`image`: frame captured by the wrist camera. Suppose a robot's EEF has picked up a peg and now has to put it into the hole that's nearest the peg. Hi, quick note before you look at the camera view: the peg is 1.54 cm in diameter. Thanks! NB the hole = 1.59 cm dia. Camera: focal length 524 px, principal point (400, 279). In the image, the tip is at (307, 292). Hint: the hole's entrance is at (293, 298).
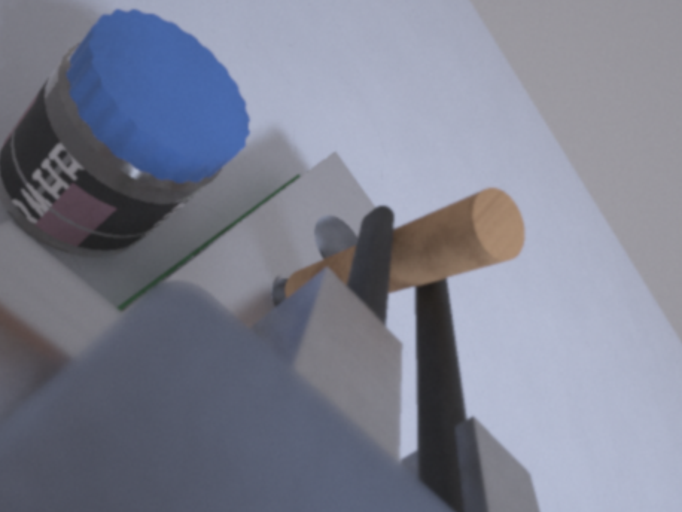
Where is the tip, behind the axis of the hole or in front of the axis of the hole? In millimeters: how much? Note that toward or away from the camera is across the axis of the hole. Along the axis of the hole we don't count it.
0.2 mm in front
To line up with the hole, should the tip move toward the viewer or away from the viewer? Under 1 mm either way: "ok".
ok
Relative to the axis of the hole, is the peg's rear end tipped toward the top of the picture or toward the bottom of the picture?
Down
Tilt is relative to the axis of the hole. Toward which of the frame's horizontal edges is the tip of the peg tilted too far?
Toward the top edge
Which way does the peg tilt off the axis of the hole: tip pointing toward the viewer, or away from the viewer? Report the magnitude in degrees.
20 deg away
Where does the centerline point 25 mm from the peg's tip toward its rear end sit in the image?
(347, 277)
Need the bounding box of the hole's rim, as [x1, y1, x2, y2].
[274, 276, 311, 321]
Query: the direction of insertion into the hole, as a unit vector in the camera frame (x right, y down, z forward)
[-0.76, 0.37, 0.53]
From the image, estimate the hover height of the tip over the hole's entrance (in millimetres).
6.8
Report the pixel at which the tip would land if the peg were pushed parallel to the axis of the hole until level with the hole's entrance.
(293, 299)
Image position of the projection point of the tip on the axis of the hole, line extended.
(307, 291)
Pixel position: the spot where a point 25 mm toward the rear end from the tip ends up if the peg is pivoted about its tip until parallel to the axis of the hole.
(362, 262)
